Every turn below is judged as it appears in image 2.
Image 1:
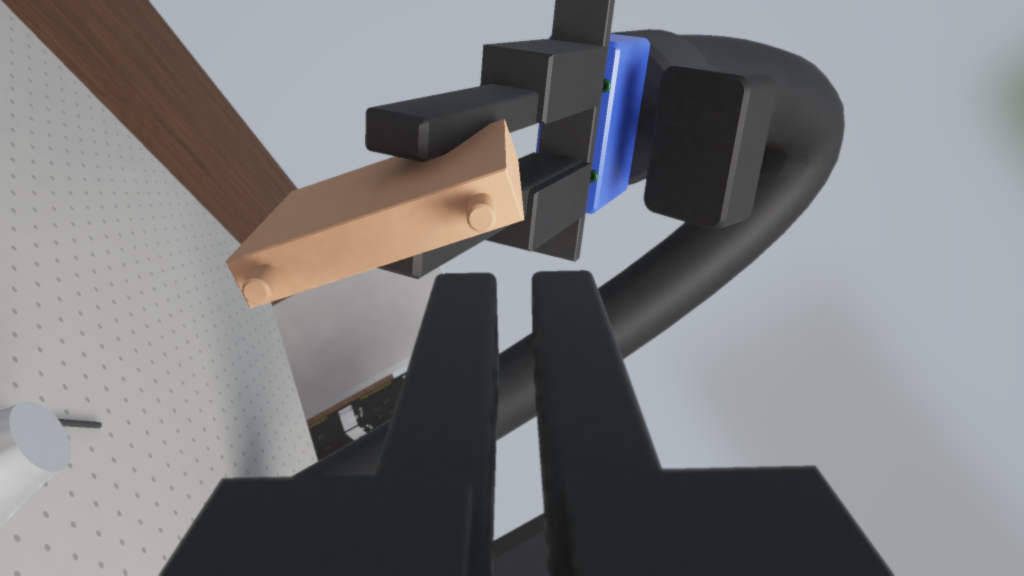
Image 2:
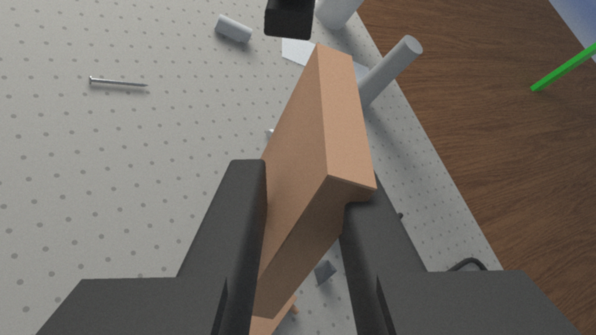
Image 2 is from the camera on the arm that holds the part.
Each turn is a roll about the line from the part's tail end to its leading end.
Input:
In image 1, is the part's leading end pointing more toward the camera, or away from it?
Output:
toward

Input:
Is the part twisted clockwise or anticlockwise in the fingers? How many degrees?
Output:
24° clockwise

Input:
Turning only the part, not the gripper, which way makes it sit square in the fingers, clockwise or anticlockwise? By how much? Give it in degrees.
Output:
24° anticlockwise
